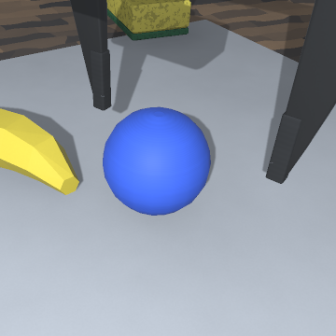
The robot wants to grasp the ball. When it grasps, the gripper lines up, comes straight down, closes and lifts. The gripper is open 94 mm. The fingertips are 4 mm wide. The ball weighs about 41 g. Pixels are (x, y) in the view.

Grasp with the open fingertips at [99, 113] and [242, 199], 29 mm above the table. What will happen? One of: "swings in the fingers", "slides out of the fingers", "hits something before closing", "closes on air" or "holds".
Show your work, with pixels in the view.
Way in: clear.
The fingers overlap it by 22 mm from their tips.
Width at the pads: 48 mm
Once gripped, the pads press on it about 10° from head-on.
Weight: about 41 g
Center of mass: [156, 161], 4 mm horizontally from the middle of where it's gripped
The pads can hold that.
Answer: holds
